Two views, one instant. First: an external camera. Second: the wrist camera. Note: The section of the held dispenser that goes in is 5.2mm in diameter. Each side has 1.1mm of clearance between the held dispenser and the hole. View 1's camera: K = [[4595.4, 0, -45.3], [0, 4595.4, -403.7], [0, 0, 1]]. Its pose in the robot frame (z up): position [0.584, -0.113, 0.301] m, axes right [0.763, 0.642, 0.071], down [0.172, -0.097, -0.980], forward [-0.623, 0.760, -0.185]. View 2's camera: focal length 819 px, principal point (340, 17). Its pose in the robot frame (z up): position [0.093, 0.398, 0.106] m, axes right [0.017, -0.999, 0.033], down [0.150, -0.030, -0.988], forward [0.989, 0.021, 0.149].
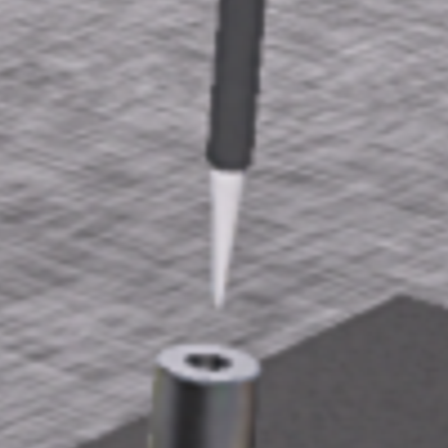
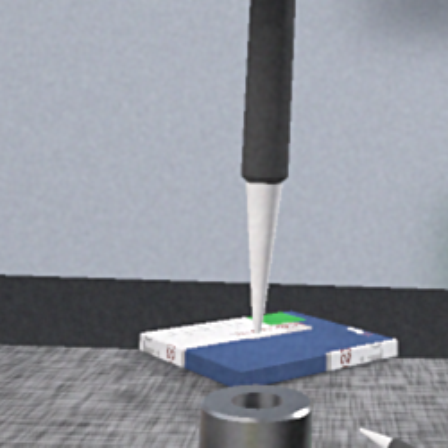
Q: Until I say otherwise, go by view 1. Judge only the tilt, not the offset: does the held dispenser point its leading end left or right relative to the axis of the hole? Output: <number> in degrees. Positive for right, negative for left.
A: 0.2
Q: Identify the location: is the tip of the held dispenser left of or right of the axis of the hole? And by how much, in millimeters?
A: 0.7 mm right
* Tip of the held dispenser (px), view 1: (217, 305)
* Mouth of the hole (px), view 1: (208, 361)
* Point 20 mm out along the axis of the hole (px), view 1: (219, 231)
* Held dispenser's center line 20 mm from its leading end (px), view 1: (228, 173)
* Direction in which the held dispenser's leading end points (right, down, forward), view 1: [-0.07, 0.98, 0.18]
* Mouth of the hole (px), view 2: (257, 400)
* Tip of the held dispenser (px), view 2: (257, 333)
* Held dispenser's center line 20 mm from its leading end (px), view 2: (264, 189)
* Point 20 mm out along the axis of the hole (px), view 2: (264, 251)
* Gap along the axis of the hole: 8.8 mm
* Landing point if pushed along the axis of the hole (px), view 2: (254, 399)
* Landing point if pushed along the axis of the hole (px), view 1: (212, 362)
